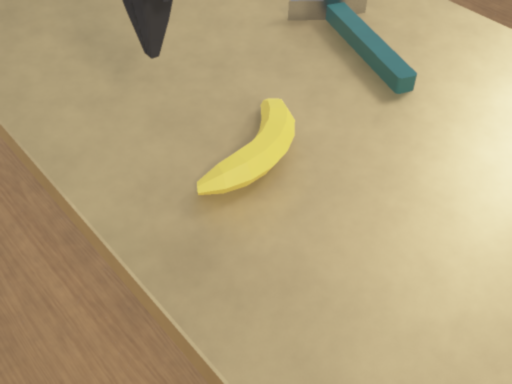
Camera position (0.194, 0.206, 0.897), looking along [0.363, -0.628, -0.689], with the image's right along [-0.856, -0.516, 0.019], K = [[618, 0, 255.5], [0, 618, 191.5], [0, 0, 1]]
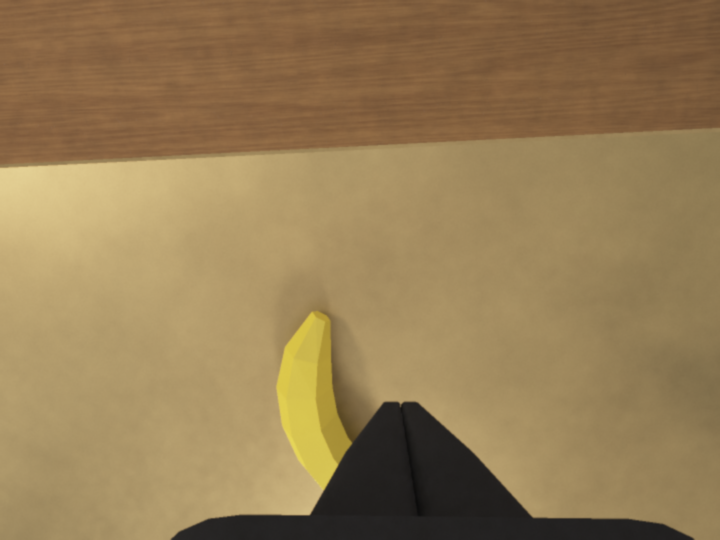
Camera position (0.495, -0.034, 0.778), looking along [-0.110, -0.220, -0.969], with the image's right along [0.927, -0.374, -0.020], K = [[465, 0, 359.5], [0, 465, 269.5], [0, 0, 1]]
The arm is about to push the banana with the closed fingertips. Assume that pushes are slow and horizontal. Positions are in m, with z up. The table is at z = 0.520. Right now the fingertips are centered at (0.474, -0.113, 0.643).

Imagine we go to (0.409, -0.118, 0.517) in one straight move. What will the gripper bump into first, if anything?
The banana
